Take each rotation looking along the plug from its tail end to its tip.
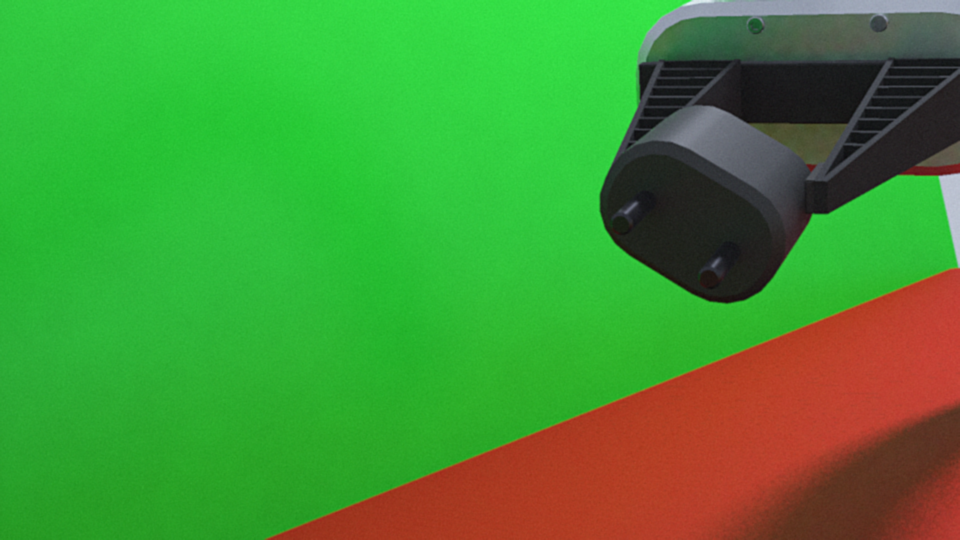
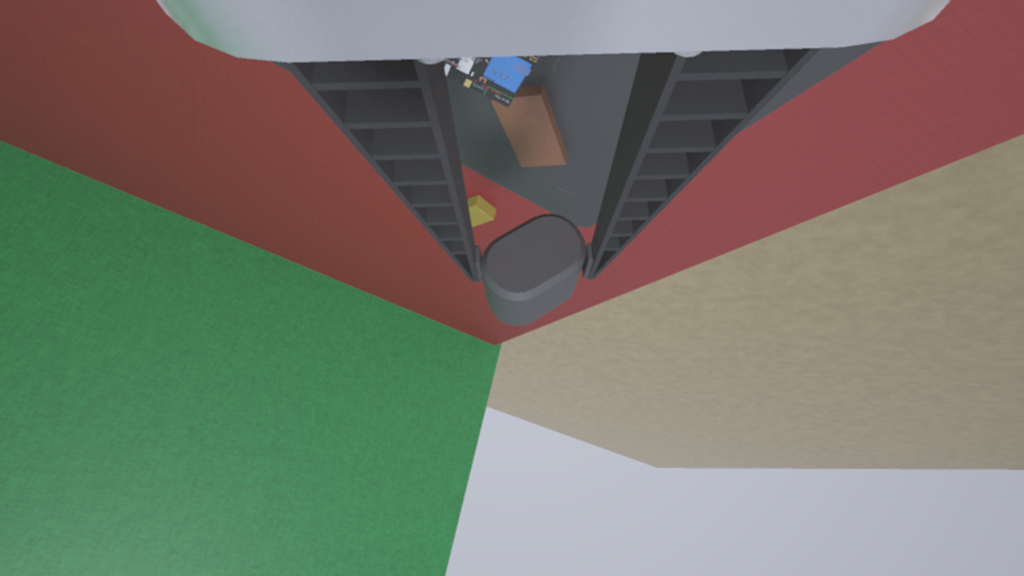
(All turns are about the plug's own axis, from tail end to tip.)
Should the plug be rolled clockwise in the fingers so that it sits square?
Yes
